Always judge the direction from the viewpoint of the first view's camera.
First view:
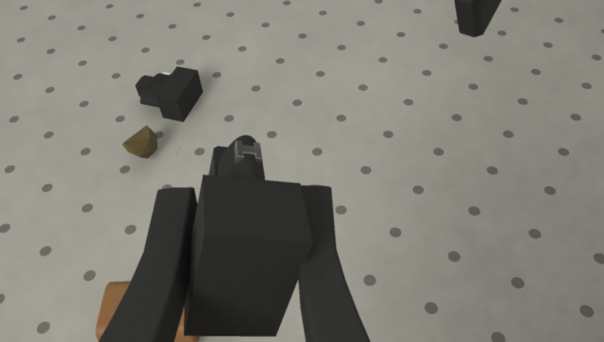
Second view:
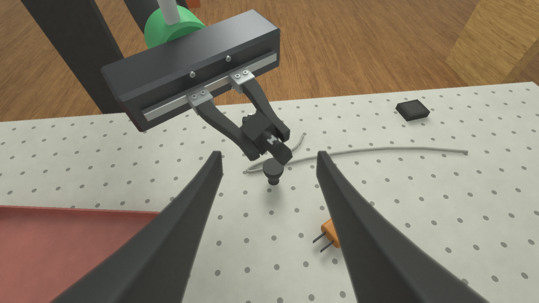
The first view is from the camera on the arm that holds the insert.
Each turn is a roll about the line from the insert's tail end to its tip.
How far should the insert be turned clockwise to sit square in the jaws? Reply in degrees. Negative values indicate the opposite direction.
-15

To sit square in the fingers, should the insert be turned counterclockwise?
yes
